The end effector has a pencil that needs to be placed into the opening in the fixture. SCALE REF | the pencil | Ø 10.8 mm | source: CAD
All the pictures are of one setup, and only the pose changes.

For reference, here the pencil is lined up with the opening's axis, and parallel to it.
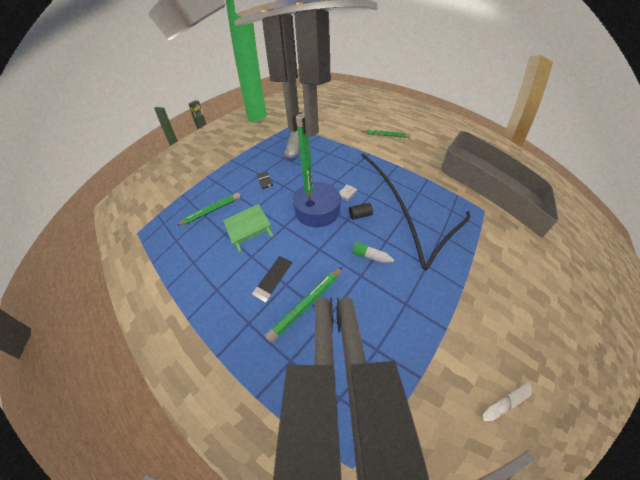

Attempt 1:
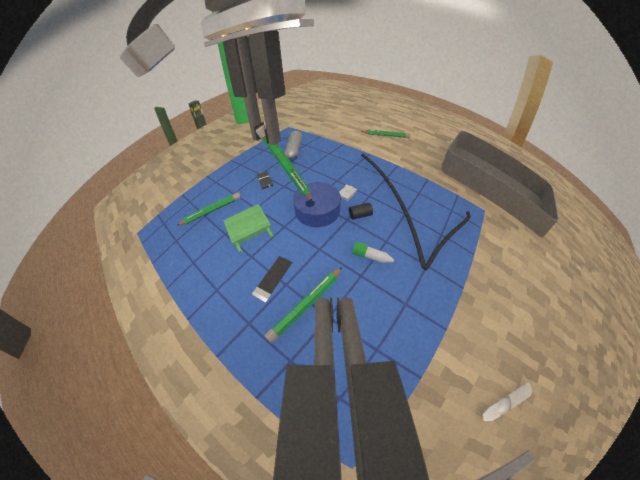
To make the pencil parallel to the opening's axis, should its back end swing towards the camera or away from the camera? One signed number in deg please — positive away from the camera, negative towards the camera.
-9.7
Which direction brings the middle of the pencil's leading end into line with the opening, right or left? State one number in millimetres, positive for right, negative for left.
-2
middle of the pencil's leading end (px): [311, 200]
